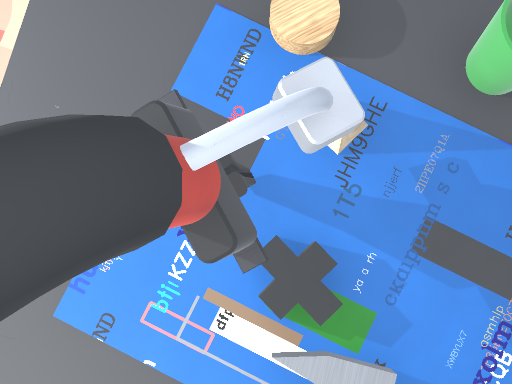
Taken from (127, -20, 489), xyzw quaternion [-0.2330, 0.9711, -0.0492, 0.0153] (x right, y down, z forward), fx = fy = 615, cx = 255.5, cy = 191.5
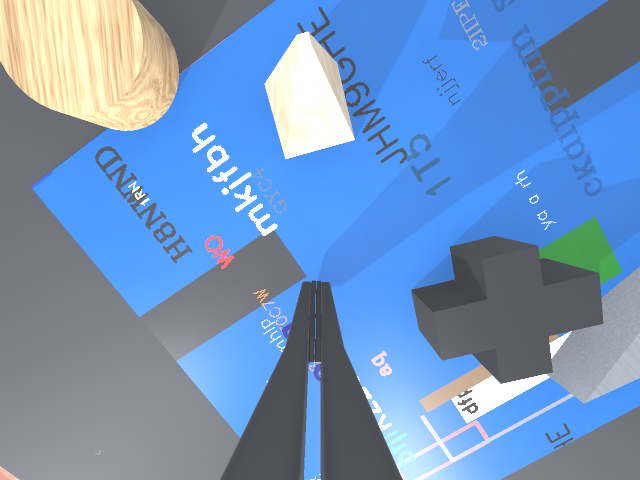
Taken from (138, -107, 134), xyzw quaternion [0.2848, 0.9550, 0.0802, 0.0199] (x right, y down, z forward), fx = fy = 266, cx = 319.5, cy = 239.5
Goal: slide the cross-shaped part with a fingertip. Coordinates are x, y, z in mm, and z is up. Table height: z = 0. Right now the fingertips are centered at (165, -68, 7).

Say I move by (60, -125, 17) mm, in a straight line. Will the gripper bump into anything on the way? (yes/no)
no
